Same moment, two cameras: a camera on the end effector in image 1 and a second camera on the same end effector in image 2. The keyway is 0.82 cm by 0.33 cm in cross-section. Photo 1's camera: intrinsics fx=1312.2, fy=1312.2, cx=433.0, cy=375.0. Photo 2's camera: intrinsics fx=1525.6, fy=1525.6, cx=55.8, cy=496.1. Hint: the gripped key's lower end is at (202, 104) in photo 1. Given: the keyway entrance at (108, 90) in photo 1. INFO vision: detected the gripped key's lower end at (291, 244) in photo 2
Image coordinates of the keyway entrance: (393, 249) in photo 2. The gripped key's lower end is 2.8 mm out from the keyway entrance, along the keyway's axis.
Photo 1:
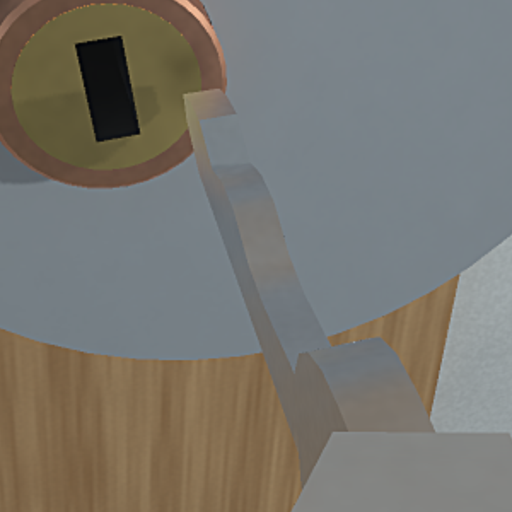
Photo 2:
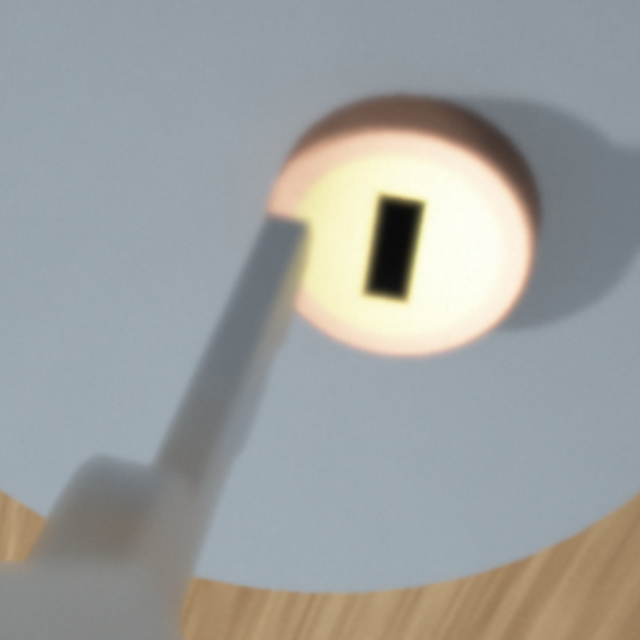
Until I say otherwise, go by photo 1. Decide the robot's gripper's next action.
Tilt the gripped key's rear end 3 deg toward the camera, pivoting on its leading end. Shift the gripped key 6 mm left and 2 mm toward the camera. Then slide it straight in.
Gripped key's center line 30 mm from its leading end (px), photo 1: (312, 392)
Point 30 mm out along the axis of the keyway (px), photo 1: (191, 357)
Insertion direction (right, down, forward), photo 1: [-0.32, -0.65, 0.68]
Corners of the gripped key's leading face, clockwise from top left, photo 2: (274, 225), (314, 232), (309, 262), (270, 255)
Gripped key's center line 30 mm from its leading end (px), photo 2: (166, 541)
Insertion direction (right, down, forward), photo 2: [0.32, -0.65, 0.69]
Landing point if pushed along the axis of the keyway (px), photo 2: (301, 221)
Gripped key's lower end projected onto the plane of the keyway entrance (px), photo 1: (195, 85)
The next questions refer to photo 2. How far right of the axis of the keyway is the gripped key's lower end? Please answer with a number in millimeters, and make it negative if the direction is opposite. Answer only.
-6
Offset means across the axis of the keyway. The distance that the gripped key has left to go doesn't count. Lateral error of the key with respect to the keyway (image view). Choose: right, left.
Left
